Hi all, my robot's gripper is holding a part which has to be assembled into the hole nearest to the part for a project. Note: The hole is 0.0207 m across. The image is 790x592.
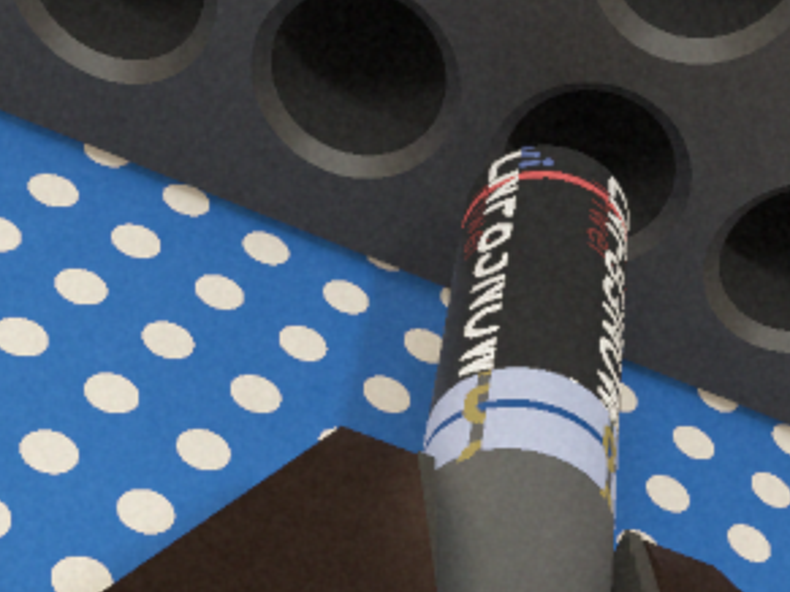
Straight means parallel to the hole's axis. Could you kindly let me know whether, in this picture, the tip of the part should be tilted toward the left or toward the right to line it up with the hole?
The tip should be tilted toward the right.

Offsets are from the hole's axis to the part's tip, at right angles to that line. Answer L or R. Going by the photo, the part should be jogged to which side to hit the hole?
R

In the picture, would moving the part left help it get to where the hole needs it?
No

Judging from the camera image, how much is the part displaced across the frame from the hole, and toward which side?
4.0 mm toward the left

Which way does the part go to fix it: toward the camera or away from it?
Away from the camera, 2.2 mm.
